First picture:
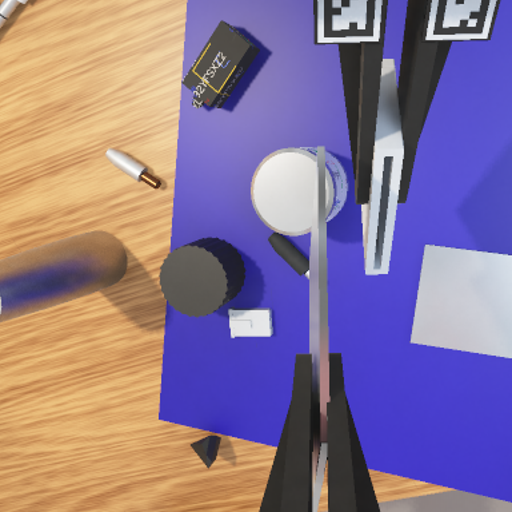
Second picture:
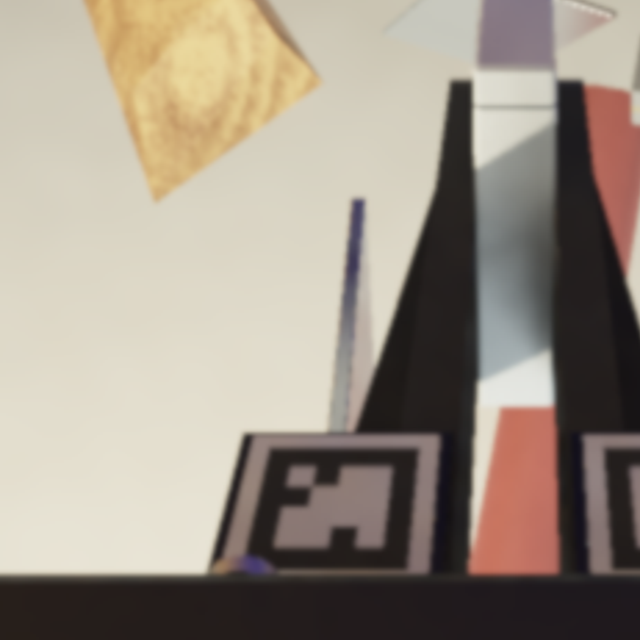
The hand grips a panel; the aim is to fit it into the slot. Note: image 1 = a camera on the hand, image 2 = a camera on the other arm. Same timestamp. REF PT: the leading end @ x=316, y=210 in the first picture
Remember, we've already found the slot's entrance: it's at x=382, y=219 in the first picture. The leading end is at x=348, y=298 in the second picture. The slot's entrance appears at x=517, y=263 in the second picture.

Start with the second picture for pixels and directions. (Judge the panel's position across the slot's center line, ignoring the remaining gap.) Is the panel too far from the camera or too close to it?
Too close to the camera, by 4.6 mm.
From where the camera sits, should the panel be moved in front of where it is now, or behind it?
behind
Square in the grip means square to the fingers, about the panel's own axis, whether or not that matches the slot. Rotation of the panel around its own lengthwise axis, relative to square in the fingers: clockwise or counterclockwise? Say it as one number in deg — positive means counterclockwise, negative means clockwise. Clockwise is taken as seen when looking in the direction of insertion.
-4
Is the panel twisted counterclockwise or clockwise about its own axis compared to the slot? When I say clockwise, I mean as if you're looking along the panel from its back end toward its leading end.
Clockwise
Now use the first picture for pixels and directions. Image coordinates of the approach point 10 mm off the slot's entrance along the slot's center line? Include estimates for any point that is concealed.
x=384, y=242
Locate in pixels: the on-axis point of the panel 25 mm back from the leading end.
x=316, y=271
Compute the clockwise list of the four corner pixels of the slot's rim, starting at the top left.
x=384, y=156, x=393, y=156, x=380, y=269, x=373, y=269
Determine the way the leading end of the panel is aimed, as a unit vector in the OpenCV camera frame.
[0.00, -0.86, 0.51]
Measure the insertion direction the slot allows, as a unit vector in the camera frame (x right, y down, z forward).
[0.00, -0.86, 0.51]
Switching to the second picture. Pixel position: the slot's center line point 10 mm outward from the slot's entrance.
x=517, y=324
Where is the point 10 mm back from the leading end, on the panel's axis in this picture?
x=352, y=361
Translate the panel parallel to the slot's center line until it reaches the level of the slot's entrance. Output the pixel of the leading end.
x=348, y=289
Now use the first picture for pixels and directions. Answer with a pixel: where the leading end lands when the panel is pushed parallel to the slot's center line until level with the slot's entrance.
x=316, y=207
